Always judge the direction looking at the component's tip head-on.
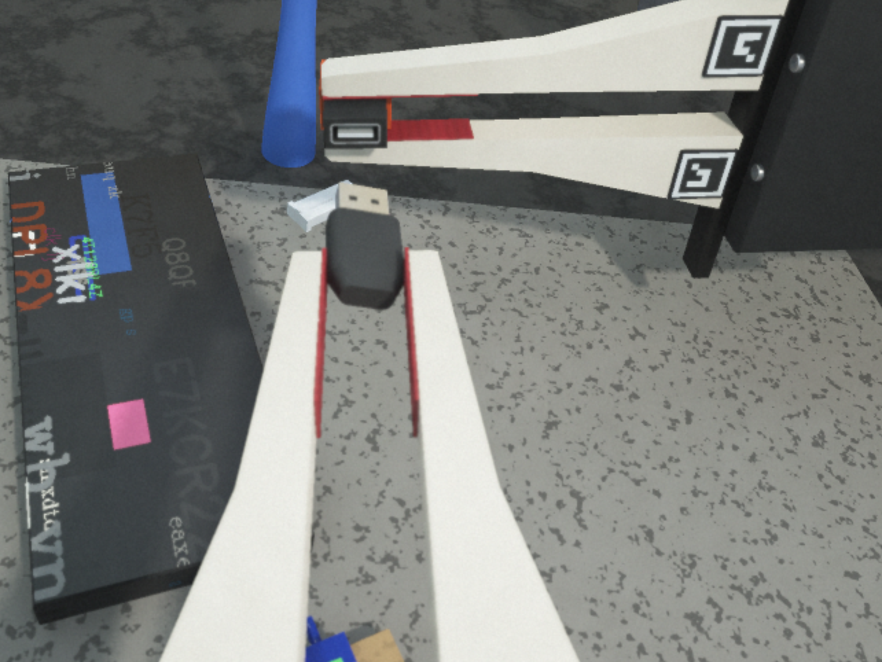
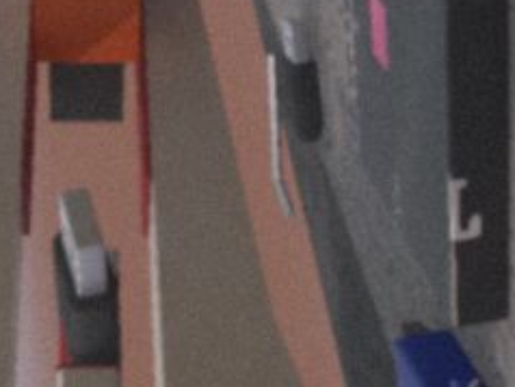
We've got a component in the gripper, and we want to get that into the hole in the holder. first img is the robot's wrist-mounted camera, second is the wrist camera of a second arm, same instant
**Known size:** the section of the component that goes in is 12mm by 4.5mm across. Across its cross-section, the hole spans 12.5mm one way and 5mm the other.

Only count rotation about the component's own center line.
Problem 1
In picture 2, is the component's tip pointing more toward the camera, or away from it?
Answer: Toward
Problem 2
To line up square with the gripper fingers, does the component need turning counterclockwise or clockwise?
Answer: Clockwise
